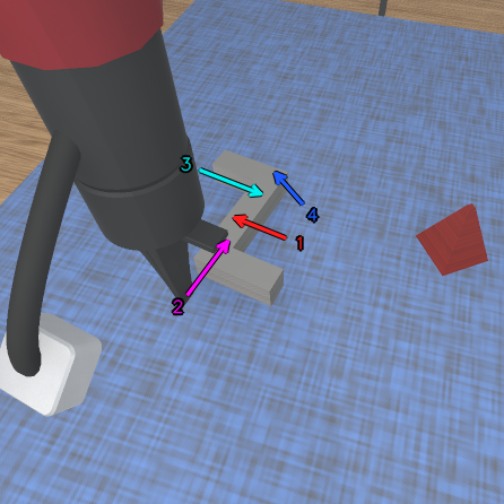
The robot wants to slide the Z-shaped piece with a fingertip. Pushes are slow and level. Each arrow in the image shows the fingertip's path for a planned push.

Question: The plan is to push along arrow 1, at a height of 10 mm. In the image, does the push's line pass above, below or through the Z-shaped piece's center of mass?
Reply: Through it

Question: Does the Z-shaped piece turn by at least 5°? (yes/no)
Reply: no
